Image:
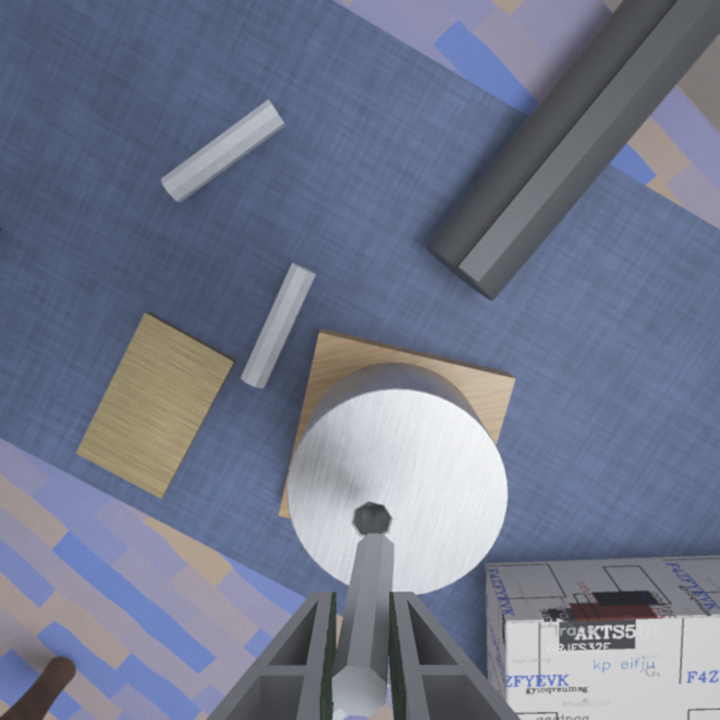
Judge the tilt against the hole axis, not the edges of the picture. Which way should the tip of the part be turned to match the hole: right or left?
Left

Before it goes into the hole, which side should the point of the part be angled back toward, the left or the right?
It should be angled back toward the left.

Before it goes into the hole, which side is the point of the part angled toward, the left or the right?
It's angled toward the right.

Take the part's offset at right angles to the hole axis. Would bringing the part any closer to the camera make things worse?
Yes

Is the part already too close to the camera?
Yes

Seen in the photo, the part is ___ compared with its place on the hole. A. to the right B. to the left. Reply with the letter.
A

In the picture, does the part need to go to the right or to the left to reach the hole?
It needs to go to the left.
